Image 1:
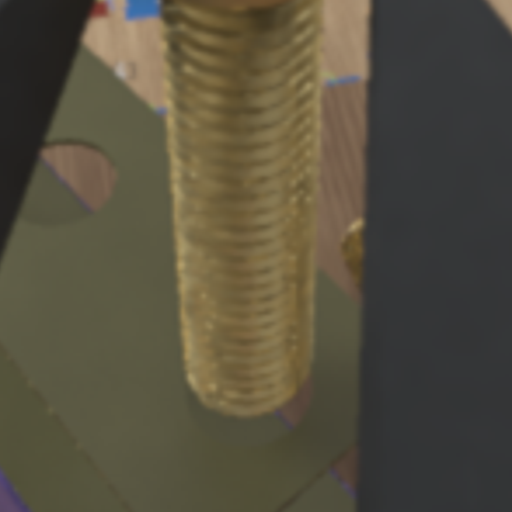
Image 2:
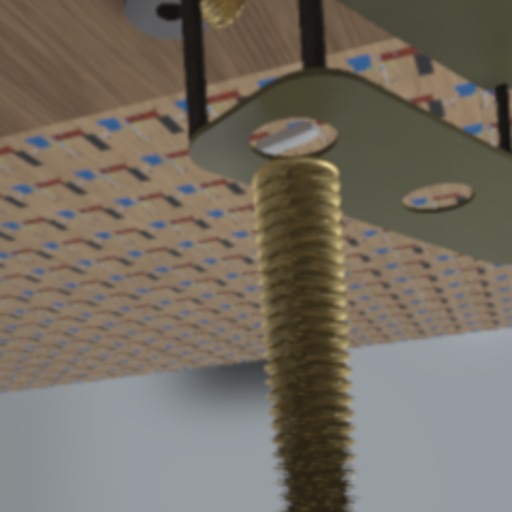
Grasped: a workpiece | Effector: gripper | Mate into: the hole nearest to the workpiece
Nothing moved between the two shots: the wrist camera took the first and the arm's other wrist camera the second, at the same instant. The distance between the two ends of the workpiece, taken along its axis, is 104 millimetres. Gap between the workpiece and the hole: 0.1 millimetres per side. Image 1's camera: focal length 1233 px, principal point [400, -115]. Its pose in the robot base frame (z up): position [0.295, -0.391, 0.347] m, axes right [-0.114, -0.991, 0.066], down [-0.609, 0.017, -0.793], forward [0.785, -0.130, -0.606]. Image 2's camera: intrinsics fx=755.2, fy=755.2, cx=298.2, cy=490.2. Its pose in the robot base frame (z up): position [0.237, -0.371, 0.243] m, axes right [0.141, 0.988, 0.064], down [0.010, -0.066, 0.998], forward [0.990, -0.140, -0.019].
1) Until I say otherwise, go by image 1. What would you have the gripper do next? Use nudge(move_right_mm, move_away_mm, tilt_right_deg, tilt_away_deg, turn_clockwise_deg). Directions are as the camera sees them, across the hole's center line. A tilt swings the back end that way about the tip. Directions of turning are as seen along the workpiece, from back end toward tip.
nudge(0.0, 0.0, 0, 0, 0)
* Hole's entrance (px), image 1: [249, 386]
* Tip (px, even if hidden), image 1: [248, 361]
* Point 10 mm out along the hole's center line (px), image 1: [248, 351]
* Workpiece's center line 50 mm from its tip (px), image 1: [244, 152]
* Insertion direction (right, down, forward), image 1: [-0.07, 0.79, 0.61]
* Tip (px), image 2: [295, 173]
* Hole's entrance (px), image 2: [293, 141]
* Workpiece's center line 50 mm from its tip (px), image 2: [310, 395]
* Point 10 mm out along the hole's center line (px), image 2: [296, 185]
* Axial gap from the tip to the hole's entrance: 7.4 mm
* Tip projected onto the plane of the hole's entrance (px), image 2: [293, 141]
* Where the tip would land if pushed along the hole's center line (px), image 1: [249, 386]
